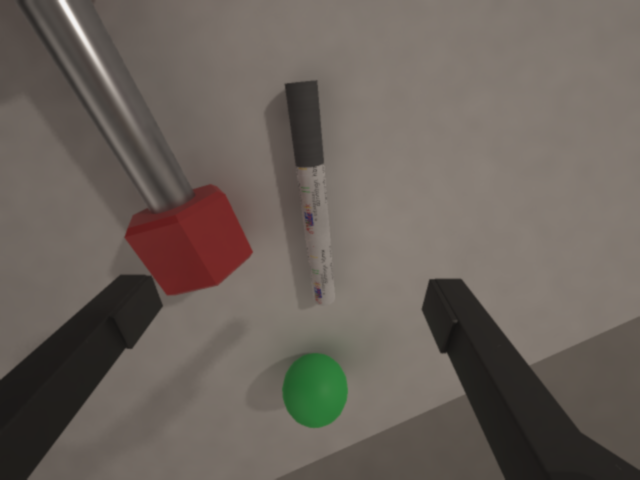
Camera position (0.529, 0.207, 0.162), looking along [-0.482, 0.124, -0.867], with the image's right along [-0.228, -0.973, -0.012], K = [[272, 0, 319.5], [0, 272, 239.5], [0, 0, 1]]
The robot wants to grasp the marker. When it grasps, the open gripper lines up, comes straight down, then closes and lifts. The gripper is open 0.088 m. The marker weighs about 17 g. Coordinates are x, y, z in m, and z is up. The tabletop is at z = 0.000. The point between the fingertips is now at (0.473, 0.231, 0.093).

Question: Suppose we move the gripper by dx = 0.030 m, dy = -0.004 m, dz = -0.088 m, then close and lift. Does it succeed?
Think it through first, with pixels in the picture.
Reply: Open fingertips: (221, 144) and (379, 146)
Their height above the table: 0.005 m
Way in: clear.
The fingers overlap it by 0.011 m from their tips.
Width at the pads: 0.017 m
Once gripped, the pads press on it head-on.
Weight: about 17 g
Center of mass: (315, 211), 0.039 m horizontally from the middle of where it's gripped
The pads can hold that.
Answer: Yes.

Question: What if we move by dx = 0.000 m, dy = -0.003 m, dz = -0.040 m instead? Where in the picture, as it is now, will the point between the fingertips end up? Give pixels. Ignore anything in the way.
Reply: (306, 233)

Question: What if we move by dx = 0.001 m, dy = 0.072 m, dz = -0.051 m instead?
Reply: (168, 248)
